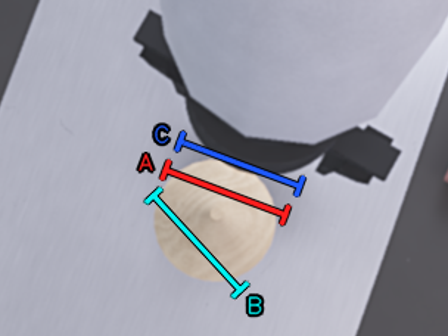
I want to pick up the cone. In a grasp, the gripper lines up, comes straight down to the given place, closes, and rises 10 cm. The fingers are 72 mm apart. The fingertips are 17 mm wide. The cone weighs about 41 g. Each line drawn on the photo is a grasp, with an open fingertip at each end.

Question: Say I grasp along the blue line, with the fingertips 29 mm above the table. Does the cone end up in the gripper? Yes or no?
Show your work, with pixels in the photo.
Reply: Open fingertips: [180, 141] and [299, 186]
Way in: clear.
Between the pads: nothing. They close 9 mm to the side of it.
Answer: No
